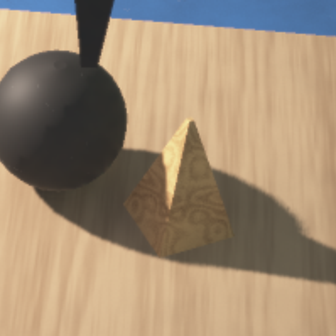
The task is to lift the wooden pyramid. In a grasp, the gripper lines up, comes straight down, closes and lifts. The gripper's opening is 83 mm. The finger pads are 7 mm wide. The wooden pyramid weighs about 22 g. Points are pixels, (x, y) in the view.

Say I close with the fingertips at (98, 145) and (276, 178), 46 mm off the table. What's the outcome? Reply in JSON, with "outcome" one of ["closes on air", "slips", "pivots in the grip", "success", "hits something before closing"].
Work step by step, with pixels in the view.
Way in: clear.
The fingers overlap it by 6 mm from their tips.
They meet a corner or a slope.
That's too steep for friction to hold.
Answer: {"outcome": "slips"}
